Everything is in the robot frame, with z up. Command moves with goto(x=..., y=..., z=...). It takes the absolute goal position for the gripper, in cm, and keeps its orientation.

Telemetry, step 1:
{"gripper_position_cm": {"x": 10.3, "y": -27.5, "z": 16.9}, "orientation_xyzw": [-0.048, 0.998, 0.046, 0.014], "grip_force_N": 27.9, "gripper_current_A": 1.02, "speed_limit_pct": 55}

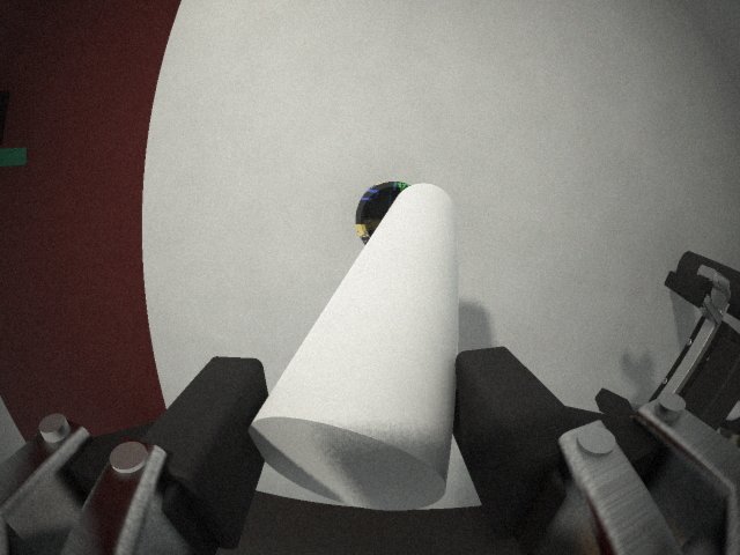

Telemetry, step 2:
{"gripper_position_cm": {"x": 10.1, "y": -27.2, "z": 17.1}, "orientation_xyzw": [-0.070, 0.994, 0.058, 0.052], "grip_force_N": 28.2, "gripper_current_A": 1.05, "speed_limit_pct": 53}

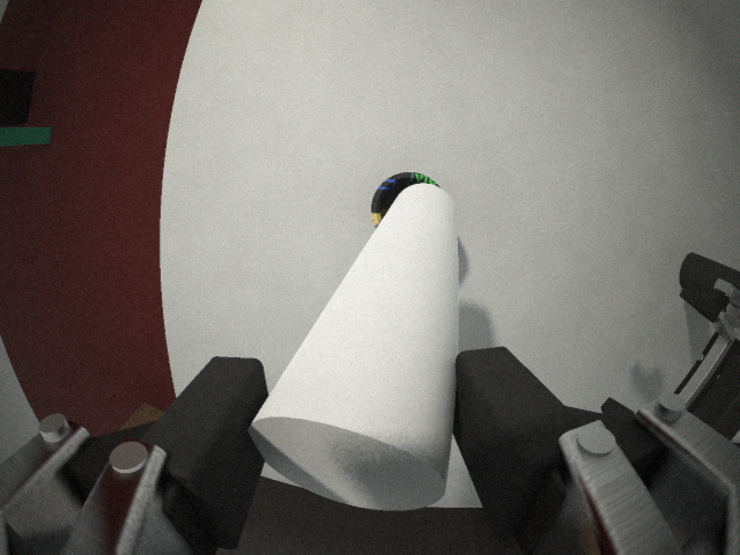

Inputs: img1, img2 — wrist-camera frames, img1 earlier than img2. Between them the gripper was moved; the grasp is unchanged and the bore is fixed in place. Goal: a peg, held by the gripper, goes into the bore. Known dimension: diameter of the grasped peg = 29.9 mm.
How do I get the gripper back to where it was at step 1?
goto(x=10.3, y=-27.5, z=16.9)

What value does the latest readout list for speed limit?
53%

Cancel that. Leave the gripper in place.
goto(x=10.1, y=-27.2, z=17.1)
